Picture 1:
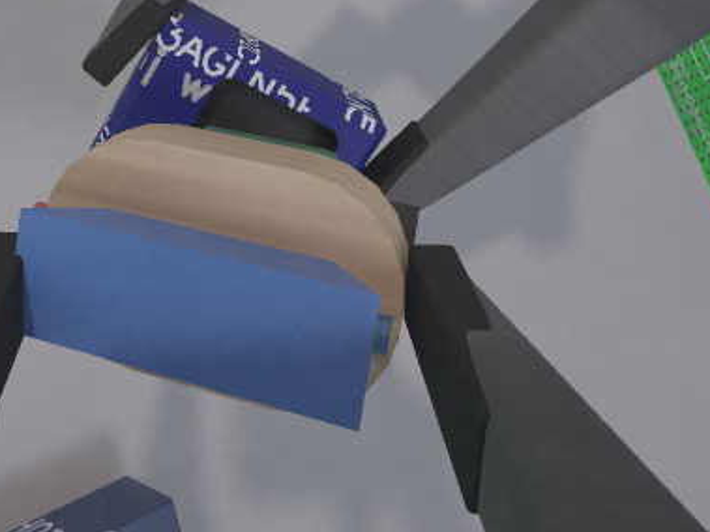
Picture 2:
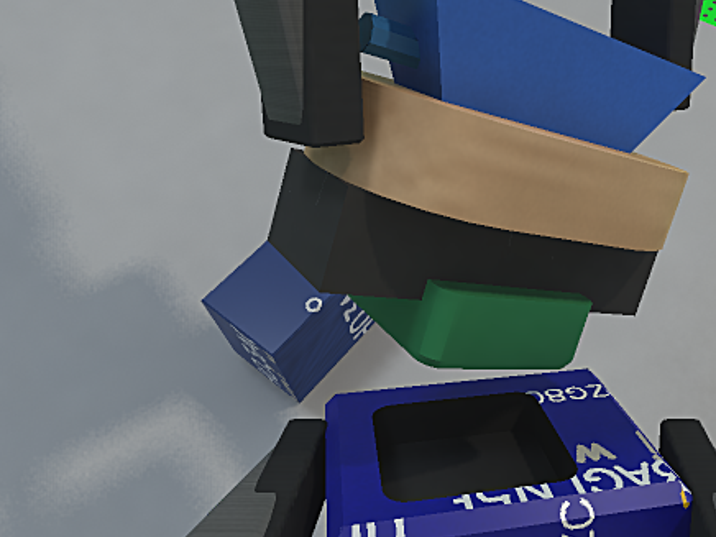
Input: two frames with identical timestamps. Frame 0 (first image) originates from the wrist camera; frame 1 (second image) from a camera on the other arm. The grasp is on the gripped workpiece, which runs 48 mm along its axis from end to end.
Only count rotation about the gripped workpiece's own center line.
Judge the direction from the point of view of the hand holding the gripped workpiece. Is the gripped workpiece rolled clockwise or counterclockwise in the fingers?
clockwise
